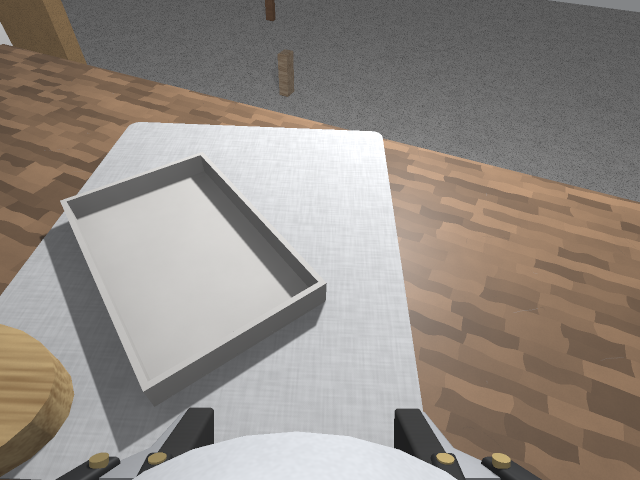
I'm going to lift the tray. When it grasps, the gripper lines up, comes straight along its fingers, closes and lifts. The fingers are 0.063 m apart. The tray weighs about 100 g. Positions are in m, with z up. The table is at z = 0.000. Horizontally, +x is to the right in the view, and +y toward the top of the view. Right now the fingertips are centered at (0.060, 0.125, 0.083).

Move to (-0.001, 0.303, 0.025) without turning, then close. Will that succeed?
No

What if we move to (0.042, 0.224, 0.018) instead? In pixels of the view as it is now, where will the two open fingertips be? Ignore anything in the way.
(234, 300) and (330, 301)

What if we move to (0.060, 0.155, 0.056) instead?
(237, 379) and (375, 379)

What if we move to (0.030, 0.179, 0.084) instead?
(169, 299) and (311, 300)

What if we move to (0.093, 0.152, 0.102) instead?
(312, 332) and (483, 334)
